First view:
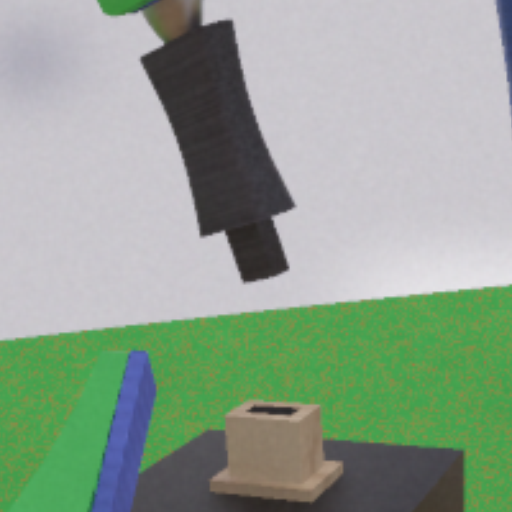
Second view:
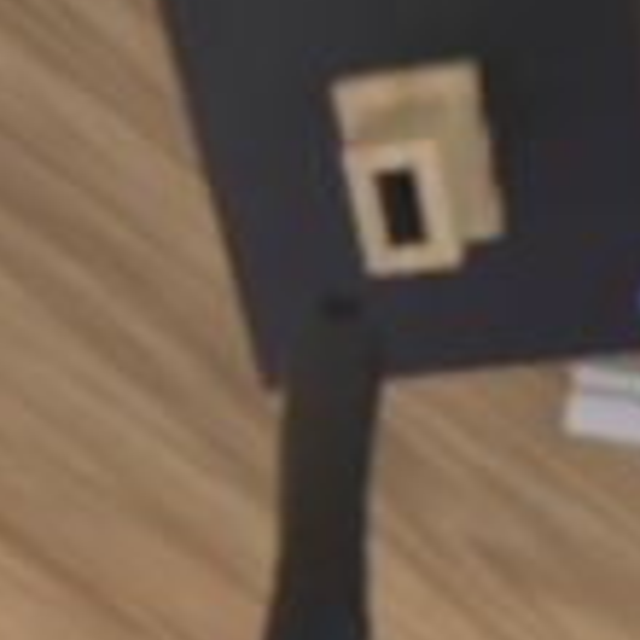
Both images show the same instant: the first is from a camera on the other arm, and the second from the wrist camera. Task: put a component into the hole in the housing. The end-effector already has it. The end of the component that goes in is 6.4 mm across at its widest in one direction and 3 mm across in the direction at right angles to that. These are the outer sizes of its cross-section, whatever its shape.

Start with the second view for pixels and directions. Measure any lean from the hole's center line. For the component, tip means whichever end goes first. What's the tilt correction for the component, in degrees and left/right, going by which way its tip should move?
11° right

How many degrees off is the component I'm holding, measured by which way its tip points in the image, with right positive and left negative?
-11°

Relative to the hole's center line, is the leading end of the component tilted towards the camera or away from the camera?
Towards

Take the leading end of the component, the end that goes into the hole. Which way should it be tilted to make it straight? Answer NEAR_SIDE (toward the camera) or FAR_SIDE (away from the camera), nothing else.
FAR_SIDE

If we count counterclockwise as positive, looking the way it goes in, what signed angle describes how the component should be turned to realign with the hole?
21°

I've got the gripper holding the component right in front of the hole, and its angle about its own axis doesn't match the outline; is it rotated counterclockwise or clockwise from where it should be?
It's rotated 21° clockwise from where it should be.

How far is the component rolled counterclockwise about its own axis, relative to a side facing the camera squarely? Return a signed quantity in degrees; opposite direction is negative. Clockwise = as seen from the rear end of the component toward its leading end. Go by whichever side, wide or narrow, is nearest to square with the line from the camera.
-4

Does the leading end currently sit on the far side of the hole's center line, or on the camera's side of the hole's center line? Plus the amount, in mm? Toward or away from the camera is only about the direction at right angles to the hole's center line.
Far side, 1.7 mm

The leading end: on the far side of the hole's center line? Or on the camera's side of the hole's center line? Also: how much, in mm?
Far side, 1.7 mm
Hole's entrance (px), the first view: (272, 410)
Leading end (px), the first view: (266, 277)
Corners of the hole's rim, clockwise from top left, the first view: (244, 412), (255, 405), (301, 408), (291, 415)
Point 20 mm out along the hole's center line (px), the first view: (263, 260)
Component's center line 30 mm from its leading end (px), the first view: (191, 59)
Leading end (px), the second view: (336, 326)
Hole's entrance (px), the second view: (401, 208)
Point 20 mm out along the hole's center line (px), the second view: (356, 331)
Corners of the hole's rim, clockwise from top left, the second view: (371, 171), (414, 165), (430, 244), (388, 250)
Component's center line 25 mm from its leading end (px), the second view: (316, 591)
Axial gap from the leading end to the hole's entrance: 17.5 mm
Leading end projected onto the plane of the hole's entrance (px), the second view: (377, 220)
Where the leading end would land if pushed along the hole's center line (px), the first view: (274, 405)

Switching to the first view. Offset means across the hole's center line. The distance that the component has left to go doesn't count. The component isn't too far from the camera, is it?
Yes, it is.

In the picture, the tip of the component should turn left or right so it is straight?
left
